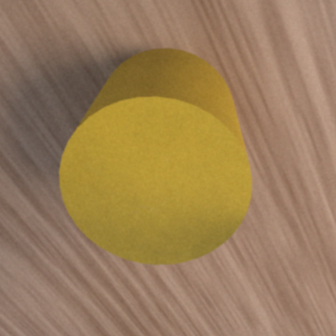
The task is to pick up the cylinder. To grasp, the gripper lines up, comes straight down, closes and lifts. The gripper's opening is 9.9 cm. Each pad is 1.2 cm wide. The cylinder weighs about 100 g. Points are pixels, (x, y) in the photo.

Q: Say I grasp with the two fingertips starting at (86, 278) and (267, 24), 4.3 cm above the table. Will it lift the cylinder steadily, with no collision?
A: Yes.
